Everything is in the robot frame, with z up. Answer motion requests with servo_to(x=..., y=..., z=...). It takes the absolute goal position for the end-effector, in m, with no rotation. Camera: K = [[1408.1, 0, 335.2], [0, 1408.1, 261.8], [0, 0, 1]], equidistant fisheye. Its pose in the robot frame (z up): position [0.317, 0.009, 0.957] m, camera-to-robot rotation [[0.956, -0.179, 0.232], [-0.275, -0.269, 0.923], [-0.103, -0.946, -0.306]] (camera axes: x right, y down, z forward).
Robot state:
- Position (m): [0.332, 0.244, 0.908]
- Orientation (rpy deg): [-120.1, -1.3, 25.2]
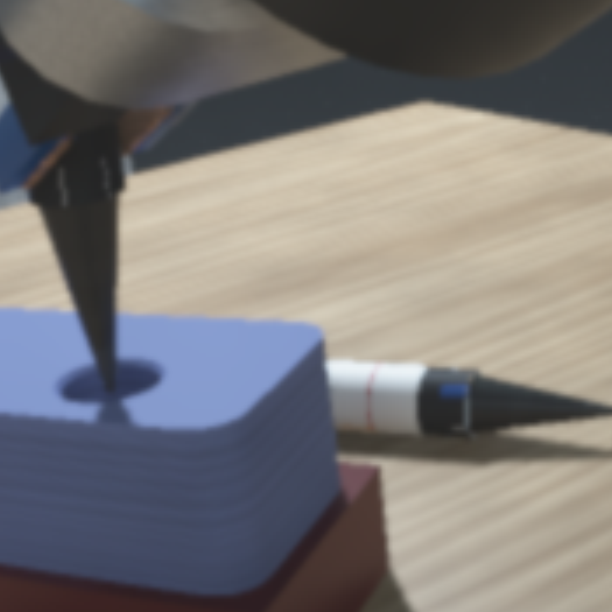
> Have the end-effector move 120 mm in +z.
servo_to(x=0.332, y=0.244, z=1.028)
